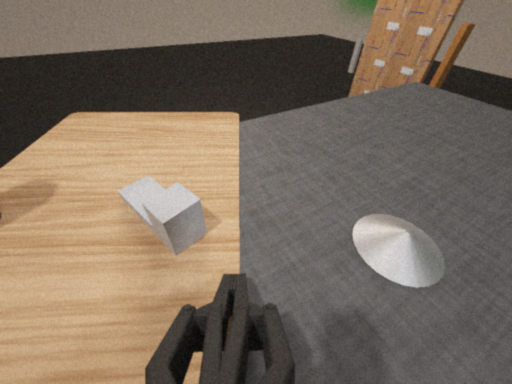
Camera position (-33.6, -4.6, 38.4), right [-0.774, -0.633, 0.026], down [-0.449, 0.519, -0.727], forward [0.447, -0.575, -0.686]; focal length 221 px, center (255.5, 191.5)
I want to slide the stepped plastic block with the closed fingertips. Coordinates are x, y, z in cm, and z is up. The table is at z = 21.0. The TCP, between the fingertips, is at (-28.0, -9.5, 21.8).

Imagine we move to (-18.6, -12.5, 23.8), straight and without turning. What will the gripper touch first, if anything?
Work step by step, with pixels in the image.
Path of the gripper's tip: (234, 285) to (183, 190)
Height above the table: 0.8 cm to 2.8 cm
After 5.2 cm, a finger hits the stepped plastic block at (195, 220).
Answer: The stepped plastic block
